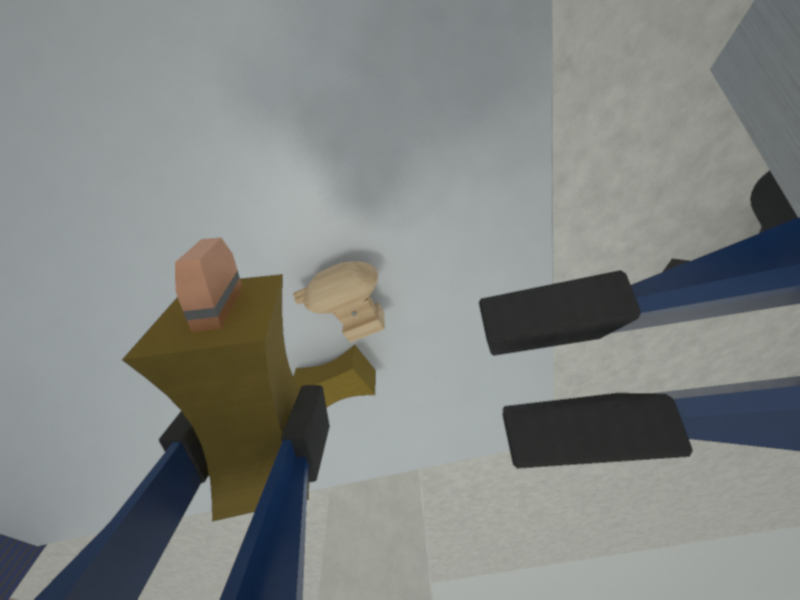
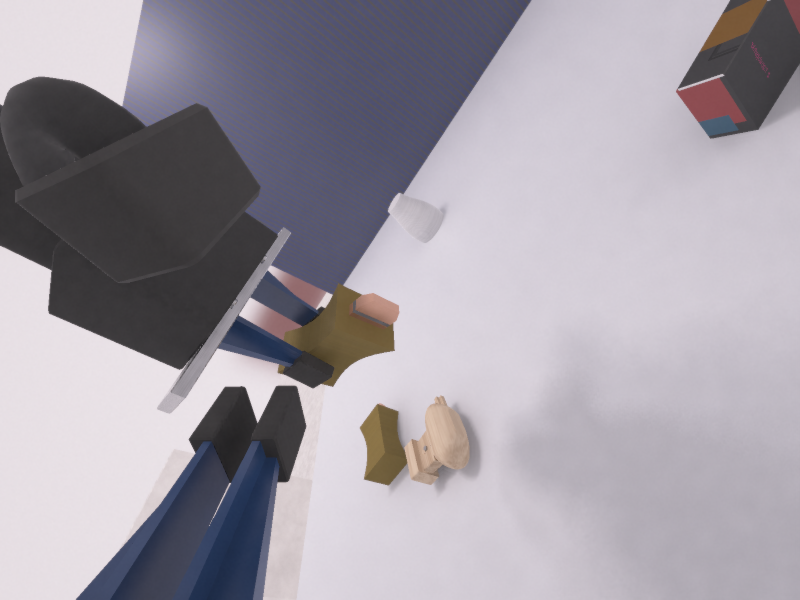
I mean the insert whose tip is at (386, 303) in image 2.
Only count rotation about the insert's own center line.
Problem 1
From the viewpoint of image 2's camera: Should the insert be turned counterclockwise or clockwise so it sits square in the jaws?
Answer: Clockwise

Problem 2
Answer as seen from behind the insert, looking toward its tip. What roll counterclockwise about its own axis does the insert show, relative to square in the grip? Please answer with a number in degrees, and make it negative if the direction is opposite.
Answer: -12

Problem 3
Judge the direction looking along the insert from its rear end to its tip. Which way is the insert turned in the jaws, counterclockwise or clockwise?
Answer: Clockwise
